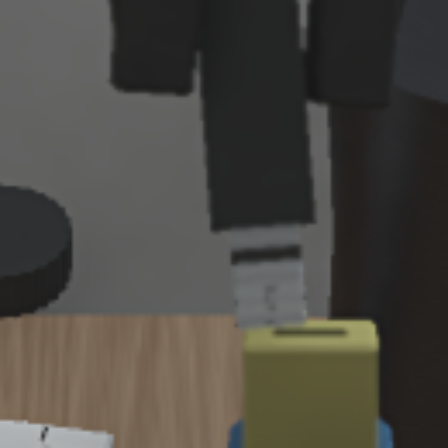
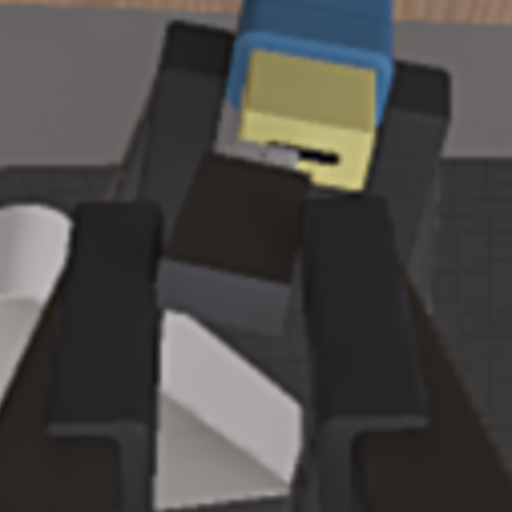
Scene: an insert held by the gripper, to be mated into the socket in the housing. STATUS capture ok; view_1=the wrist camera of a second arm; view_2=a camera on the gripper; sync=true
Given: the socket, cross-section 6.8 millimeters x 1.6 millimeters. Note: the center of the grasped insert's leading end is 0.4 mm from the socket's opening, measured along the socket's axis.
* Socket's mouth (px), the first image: x=310, y=332
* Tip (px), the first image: x=271, y=327
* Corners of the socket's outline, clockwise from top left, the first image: x=272, y=329, x=348, y=329, x=348, y=335, x=271, y=335
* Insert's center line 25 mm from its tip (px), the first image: x=250, y=43
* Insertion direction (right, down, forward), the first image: [0.00, 0.97, 0.26]
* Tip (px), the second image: x=264, y=148
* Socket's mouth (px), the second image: x=302, y=153
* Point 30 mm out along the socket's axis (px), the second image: x=279, y=412
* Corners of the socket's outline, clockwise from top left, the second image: x=266, y=139, x=341, y=153, x=338, y=167, x=263, y=154
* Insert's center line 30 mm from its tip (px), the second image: x=224, y=283
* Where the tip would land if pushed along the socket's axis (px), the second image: x=265, y=145
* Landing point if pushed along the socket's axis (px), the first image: x=271, y=331

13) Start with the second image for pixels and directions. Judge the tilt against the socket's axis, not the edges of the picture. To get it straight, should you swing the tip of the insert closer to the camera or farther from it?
closer

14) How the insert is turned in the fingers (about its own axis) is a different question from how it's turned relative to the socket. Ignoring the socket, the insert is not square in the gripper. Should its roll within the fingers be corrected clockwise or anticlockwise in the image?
Anticlockwise

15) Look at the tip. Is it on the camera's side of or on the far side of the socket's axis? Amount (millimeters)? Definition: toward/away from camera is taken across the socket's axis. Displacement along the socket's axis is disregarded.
0 mm

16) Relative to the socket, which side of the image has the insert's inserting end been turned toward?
Right

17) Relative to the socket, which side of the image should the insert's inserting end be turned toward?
Left

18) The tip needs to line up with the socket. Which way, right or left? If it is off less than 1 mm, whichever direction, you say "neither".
Right

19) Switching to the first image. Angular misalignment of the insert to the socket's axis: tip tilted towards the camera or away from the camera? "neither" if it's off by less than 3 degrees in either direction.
Towards
